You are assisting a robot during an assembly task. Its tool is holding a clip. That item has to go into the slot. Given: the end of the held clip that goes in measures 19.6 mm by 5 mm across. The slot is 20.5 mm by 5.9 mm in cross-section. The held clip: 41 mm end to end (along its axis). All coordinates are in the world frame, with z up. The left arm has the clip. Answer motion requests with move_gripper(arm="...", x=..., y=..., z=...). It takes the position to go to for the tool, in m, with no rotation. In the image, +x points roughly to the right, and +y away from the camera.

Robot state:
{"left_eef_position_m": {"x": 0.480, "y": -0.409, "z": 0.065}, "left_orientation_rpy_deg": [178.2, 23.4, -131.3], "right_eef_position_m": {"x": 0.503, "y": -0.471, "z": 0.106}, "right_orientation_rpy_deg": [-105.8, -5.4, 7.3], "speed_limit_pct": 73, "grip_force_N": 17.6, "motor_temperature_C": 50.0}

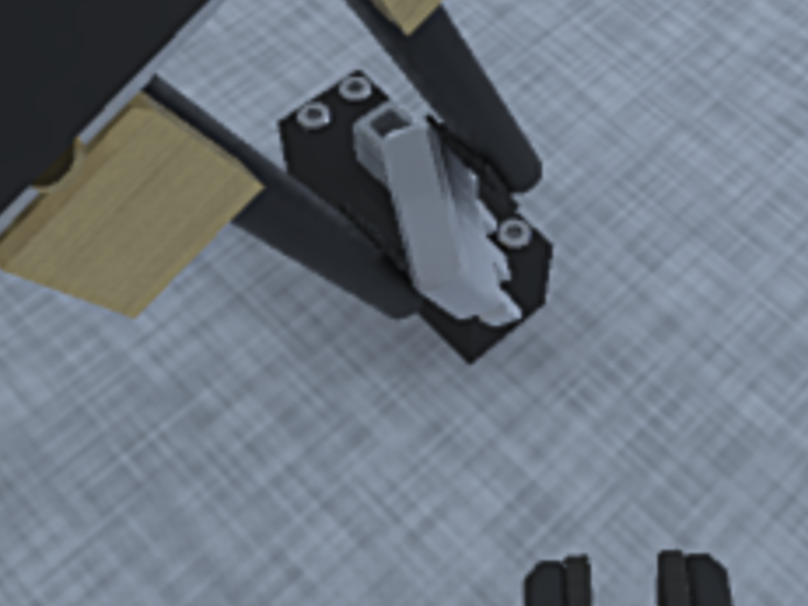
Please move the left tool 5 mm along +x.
move_gripper(arm="left", x=0.485, y=-0.409, z=0.065)
